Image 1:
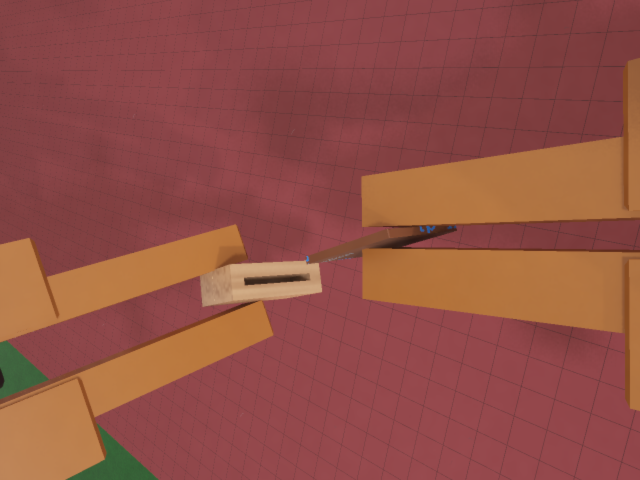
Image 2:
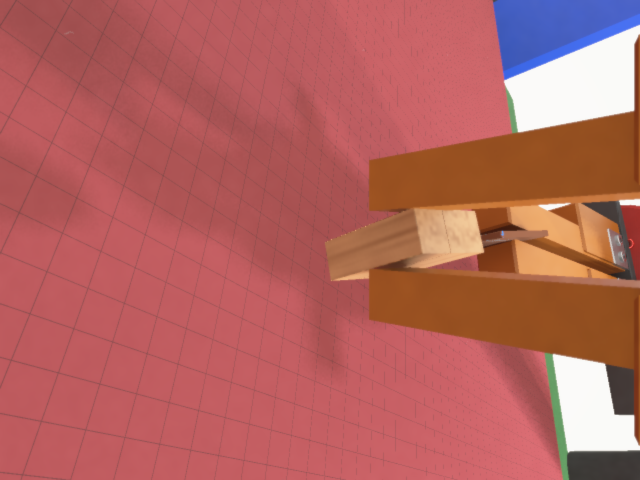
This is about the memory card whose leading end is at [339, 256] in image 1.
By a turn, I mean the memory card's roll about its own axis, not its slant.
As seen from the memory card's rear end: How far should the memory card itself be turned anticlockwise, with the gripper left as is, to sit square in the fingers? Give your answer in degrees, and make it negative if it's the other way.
-4

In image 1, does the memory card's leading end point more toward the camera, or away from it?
away
